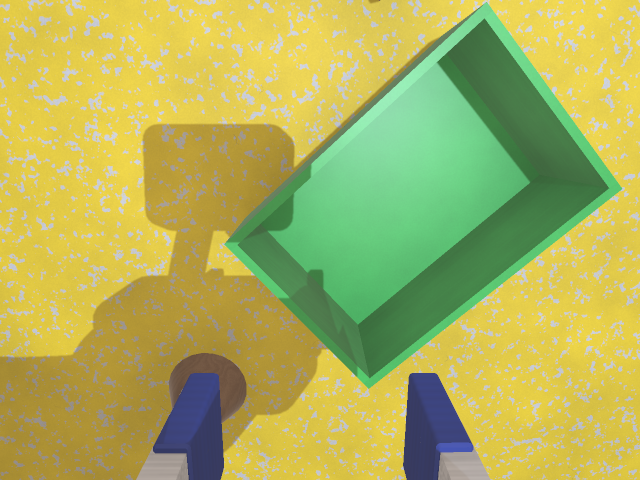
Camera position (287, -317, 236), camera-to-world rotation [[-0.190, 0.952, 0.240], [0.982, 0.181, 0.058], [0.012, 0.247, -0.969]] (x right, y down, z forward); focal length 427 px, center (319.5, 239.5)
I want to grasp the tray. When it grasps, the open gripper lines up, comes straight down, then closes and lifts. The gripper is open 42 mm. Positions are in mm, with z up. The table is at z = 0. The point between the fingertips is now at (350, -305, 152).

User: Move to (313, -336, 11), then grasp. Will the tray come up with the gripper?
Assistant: No

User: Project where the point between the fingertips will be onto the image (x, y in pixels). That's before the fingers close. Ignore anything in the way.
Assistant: (268, 173)

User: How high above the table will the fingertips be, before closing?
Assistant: 11 mm
